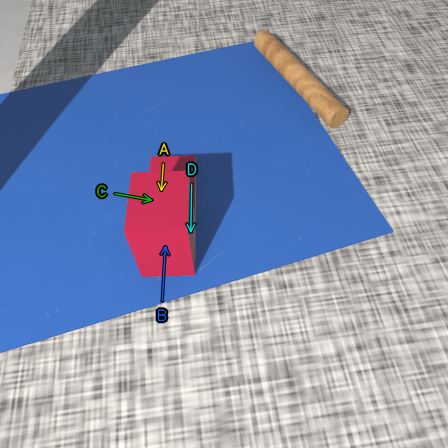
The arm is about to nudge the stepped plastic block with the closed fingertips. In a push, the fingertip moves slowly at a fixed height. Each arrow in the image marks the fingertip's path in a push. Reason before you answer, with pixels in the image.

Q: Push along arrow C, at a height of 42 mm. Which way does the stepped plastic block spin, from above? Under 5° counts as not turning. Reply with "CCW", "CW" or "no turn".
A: Center of mass: (165, 219)
Path: (114, 193) to (151, 200)
Looking along the push, its line passes 8 mm left of the center of mass.
Pushing on the left turns it clockwise.
Answer: CW
